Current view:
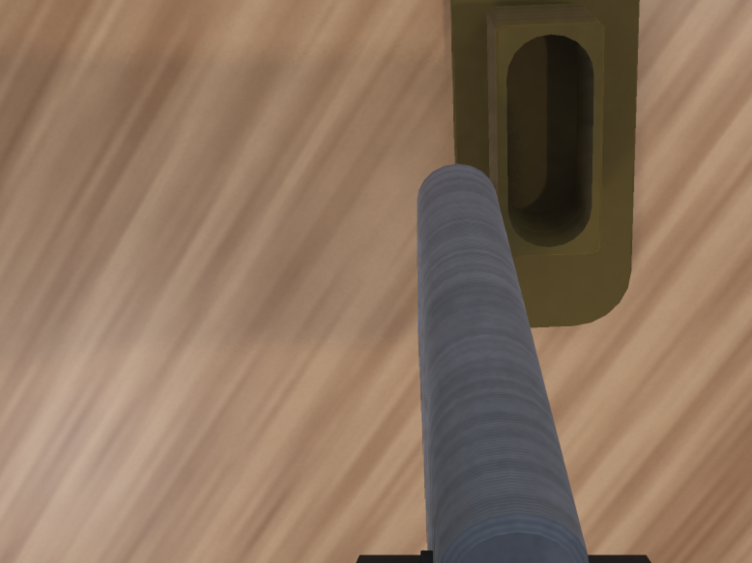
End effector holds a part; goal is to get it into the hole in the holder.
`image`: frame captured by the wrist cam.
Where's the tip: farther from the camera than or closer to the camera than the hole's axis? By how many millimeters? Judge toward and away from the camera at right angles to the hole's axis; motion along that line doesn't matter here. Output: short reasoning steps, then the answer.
Tip at (456, 266), hole at (550, 144)
Gap along the axis ≈ 16.4 mm
Pushed straight in, it lands at (452, 232)
Its miss has a component of 59.6 px farther from the camera
Scale that way ≈ 5.1 px/mm
Offset = 59.6 / 5.1 = 11.7 mm
=> 11.7 mm farther
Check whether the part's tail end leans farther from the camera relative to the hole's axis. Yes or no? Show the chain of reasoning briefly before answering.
Tip at (456, 266)
50 mm back along its center line: (477, 427)
If it were straight, that would be at (473, 415)
The difference has a component of 11.8 px farther from the camera
At about 6.81 px/mm, that's 11.8 / 6.81 = 1.7 mm
Its tail end leans asin(1.7 / 50) = 2° that way, so its tip points closer to the camera
=> Yes
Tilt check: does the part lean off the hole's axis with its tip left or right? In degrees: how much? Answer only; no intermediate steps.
0 deg
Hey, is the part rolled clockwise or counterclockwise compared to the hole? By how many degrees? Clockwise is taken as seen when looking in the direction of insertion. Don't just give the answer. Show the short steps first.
Across its tip, its midline runs from (423, 266) to (488, 265)
Matched to the hole, that would run from (423, 267) to (488, 264)
So it's rolled about 2° clockwise
=> 2 deg clockwise
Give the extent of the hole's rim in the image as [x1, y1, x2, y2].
[506, 35, 593, 246]
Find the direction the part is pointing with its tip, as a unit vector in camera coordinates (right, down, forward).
[-0.04, -0.36, 0.93]
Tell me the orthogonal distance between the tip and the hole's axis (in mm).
24.6
